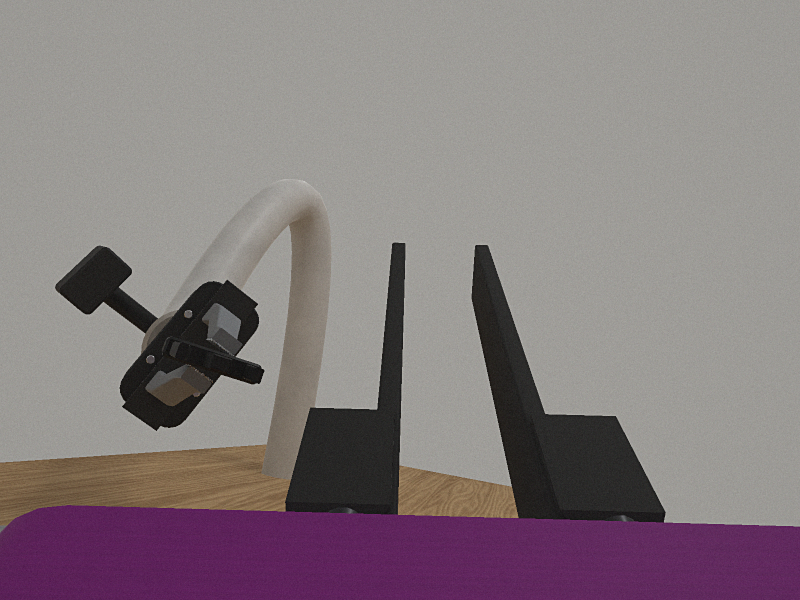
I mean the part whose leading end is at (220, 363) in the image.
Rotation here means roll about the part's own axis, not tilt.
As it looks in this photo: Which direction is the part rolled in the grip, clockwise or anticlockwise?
anticlockwise
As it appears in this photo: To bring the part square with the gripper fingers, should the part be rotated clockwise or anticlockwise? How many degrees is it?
clockwise, 19°
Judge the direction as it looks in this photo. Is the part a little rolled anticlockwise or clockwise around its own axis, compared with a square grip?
anticlockwise
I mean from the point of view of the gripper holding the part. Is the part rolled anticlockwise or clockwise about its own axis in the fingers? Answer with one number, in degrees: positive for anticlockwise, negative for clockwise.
-19
